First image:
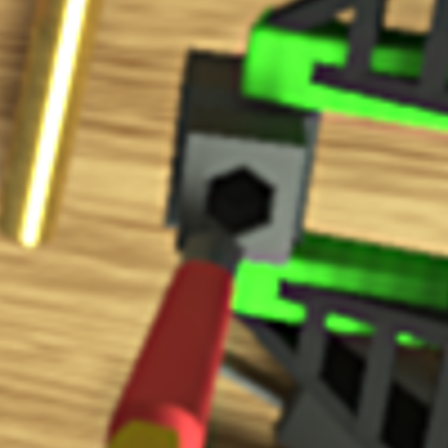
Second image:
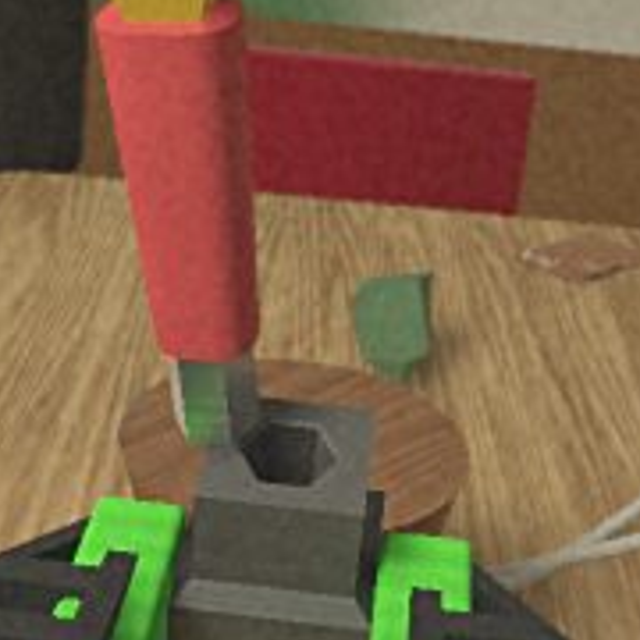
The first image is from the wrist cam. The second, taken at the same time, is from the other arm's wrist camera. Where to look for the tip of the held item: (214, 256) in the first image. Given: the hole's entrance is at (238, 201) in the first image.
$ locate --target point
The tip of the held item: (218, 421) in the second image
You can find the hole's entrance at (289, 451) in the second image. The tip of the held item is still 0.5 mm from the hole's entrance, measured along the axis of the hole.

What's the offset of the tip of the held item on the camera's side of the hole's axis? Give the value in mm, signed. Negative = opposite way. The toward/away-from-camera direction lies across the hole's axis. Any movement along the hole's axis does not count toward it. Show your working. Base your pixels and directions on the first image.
The first image: tip at (214, 256), hole at (238, 201)
The second image: tip at (218, 421), hole at (289, 451)
Let g be the gap along the axis, d the offset away from the first image's camera, and s the offset to the right in the first image
s ≈ -1.7 mm
In the first image it looks 5.1 mm out along the axis: 0.34 g + 0.94 d + 0.01 s = 5.1
In the second image it looks 1.8 mm out along the axis: 0.71 g + 0.03 d - 0.7 s = 1.8
Solving: g = 0.6 mm, d = 5.2 mm
Final answer: -5.2

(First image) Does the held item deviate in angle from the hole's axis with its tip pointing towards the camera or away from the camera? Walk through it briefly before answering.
If it were straight, the held item would be seen about 22° from end-on
It's seen about 30° from end-on
Its tail end leans 30 - 22 = 8° away from the camera, so its tip points towards the camera
Final answer: towards
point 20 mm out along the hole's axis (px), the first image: (231, 288)
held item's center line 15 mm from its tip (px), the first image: (186, 342)
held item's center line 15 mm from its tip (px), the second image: (197, 238)
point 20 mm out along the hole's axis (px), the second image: (306, 219)
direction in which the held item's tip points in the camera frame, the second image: [0.04, 0.87, 0.49]
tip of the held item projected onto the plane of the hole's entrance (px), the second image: (218, 427)
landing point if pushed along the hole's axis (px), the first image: (214, 253)

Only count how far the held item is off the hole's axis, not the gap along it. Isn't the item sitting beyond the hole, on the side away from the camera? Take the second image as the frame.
Yes

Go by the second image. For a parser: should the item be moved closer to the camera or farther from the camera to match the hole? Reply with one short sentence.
It should be moved closer to the camera.

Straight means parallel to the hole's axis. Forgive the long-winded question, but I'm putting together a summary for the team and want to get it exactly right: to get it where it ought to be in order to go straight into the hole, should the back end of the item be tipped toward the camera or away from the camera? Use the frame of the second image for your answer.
Toward
